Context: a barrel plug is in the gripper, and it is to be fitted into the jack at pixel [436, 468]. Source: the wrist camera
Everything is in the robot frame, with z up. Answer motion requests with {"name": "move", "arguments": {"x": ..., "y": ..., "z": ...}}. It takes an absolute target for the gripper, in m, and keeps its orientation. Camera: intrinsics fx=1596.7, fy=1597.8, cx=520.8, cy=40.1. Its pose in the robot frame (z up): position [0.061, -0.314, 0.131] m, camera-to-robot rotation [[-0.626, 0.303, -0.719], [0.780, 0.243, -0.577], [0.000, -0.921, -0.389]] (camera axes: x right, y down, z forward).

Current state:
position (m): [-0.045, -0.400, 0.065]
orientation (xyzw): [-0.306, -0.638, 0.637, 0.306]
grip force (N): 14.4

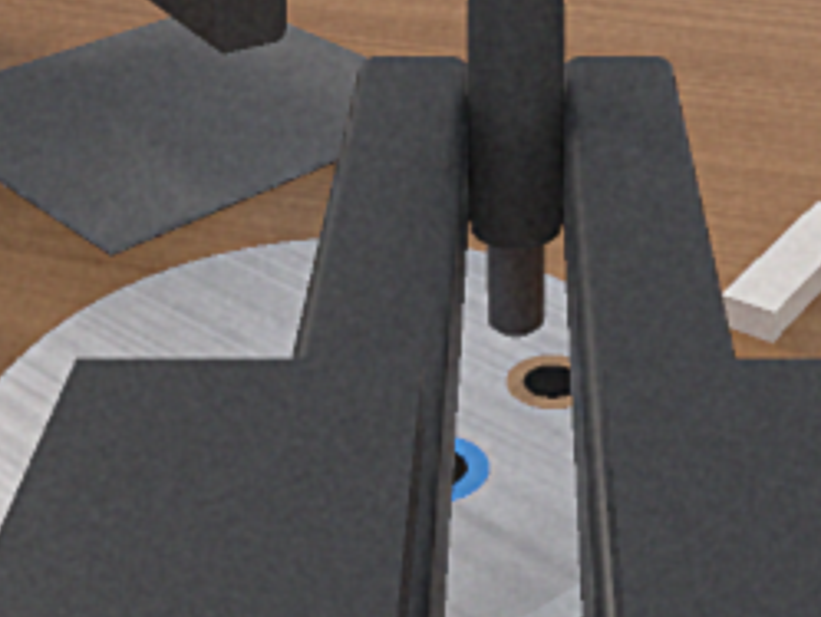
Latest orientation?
[-0.306, -0.638, 0.637, 0.306]
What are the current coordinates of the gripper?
[-0.045, -0.400, 0.065]
